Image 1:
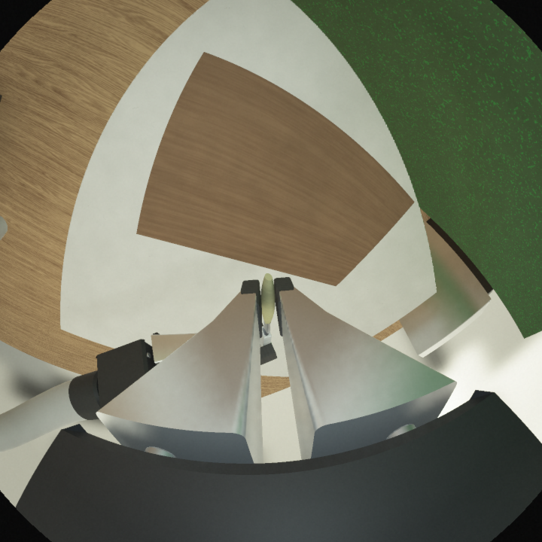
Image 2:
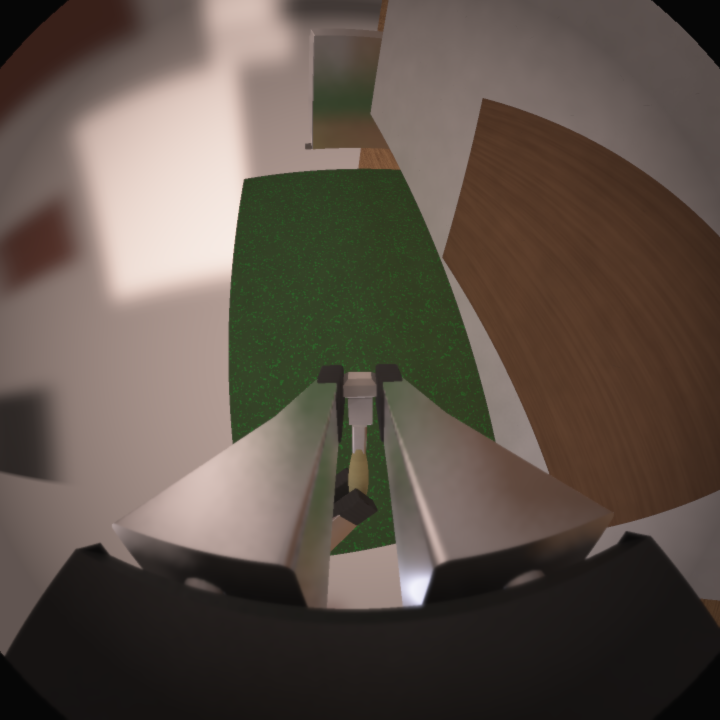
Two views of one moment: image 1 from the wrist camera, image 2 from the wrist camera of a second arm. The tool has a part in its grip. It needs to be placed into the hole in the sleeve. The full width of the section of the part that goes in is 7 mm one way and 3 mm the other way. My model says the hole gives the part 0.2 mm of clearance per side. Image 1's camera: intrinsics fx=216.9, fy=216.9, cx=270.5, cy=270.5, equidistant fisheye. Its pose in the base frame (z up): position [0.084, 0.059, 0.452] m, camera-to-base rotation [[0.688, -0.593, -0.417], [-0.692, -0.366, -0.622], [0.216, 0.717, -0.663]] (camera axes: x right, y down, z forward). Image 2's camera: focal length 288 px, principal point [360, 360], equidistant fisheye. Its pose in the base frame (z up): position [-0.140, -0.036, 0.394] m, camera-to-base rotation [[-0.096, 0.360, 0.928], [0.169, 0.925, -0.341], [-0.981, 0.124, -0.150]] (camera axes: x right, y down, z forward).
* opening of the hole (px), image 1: [265, 331]
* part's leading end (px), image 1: [267, 329]
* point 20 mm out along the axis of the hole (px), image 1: [266, 318]
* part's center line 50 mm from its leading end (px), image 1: [268, 292]
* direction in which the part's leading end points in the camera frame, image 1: [-0.03, 0.63, 0.78]
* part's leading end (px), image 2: [359, 425]
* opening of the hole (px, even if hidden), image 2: [360, 421]
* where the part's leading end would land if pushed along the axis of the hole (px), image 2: [359, 419]
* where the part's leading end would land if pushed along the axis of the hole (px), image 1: [266, 331]

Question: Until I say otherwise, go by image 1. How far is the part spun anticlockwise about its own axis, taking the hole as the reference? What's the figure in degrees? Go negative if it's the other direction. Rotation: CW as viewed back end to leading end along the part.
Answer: 5

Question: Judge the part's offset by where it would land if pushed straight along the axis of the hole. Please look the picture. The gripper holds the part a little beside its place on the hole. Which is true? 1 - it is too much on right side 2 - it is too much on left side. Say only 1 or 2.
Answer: 1

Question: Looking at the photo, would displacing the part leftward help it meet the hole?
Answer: Yes

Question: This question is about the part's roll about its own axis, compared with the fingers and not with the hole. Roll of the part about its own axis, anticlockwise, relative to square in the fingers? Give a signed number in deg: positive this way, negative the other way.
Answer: 23

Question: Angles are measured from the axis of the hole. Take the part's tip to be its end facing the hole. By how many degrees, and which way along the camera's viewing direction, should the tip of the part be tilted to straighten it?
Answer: 3° toward the camera

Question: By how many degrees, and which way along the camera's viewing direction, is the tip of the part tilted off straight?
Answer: 3° away from the camera

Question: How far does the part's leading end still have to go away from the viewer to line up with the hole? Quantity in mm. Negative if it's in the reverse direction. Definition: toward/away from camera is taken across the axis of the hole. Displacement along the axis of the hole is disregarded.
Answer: 0.0

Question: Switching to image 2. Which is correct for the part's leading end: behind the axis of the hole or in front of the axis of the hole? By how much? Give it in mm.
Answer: behind, 0.9 mm
